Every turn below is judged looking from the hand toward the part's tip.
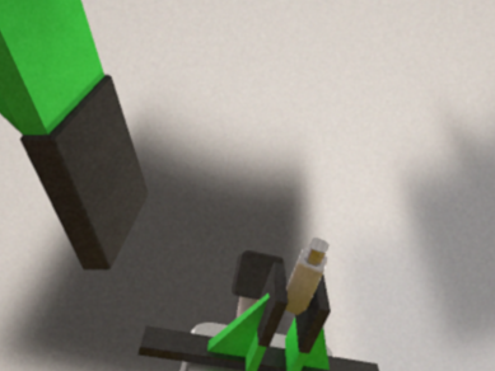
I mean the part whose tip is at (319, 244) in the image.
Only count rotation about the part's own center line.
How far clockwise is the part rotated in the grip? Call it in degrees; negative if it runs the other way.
-18
